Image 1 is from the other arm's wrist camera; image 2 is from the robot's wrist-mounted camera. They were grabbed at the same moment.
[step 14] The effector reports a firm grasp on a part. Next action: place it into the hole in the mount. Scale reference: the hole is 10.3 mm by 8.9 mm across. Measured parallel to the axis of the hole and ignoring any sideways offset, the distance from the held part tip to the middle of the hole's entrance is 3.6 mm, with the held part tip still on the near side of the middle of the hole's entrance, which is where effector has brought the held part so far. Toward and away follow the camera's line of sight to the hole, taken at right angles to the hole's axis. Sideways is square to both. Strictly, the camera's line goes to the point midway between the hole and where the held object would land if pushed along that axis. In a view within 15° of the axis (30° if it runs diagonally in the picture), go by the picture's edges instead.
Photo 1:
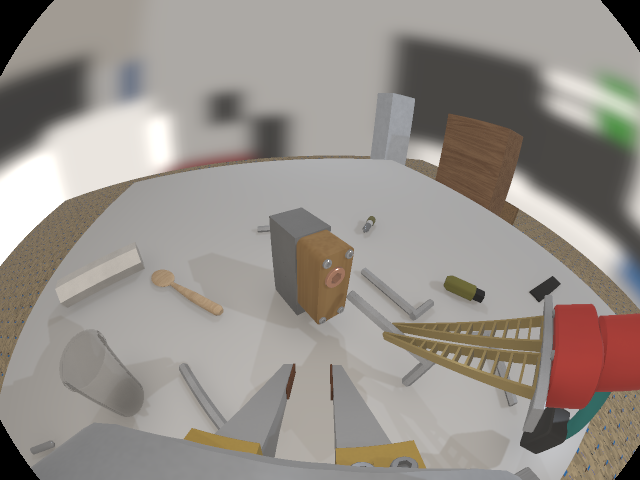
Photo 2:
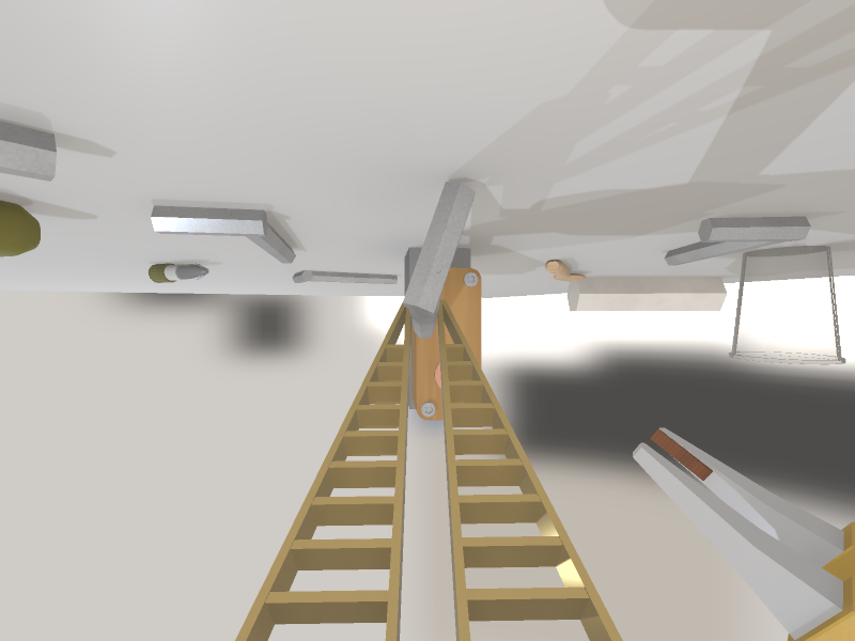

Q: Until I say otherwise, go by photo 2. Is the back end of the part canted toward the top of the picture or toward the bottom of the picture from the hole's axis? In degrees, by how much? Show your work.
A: Tip at [424, 329]
50 mm back along its center line: [424, 312]
If it were straight, that would be at [440, 335]
The difference has a component of 22.8 px toward the top of the picture
At about 2.97 px/mm, that's 22.8 / 2.97 = 7.7 mm
Its back end leans asin(7.7 / 50) = 9° that way, so its tip points toward the bottom of the picture
Answer: Up, 9°

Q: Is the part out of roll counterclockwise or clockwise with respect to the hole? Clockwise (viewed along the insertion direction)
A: Clockwise

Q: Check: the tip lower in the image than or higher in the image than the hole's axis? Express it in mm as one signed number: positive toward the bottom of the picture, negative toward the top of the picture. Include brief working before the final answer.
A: Tip at [424, 329], hole at [453, 375]
Gap along the axis ≈ 3.6 mm
Pushed straight in, it lands at [423, 329]
Its miss has a component of 46.3 px toward the top of the picture
Scale that way ≈ 2.14 px/mm
Offset = 46.3 / 2.14 = 21.6 mm
Answer: -21.6
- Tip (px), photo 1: [349, 294]
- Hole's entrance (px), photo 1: [336, 278]
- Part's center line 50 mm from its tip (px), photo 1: [396, 334]
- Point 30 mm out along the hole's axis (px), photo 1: [365, 302]
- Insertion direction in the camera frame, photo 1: [-0.62, -0.47, 0.63]
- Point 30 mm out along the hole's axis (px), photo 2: [466, 386]
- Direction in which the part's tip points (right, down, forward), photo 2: [-0.01, 0.14, 0.99]
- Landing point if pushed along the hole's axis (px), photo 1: [346, 291]

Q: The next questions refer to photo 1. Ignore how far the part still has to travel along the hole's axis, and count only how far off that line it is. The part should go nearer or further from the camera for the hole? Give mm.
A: Nearer, 25.6 mm.

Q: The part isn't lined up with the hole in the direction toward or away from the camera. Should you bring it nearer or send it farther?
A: Nearer

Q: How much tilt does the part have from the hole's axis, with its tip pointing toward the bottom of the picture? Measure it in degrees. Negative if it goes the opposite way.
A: -1

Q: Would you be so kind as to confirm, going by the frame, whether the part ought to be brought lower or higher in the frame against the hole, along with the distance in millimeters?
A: Higher, 2.5 mm
